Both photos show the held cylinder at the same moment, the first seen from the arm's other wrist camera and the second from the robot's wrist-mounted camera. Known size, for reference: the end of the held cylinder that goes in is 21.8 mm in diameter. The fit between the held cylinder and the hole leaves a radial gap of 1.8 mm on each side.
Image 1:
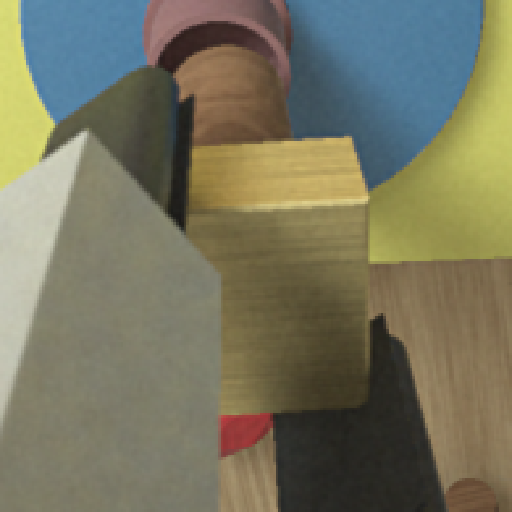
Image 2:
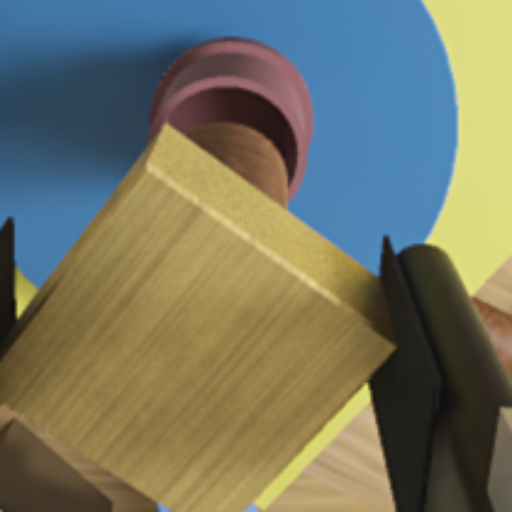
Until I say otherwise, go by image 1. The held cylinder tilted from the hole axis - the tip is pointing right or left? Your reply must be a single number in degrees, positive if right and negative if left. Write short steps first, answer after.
Tip at (226, 98)
50 mm back along its center line: (237, 281)
If it were straight, that would be at (231, 276)
The difference has a component of 5.6 px right
At about 7.46 px/mm, that's 5.6 / 7.46 = 0.8 mm
Its rear end leans asin(0.8 / 50) = 1° that way, so its tip points left
=> -1
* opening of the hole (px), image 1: (218, 79)
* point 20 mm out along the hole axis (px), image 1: (218, 131)
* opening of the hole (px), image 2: (227, 155)
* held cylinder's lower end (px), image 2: (223, 184)
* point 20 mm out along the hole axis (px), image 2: (221, 195)
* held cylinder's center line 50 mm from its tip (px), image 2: (191, 335)
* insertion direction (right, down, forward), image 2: [0.02, -0.31, 0.95]
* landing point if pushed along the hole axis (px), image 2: (225, 164)
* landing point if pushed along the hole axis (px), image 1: (225, 74)
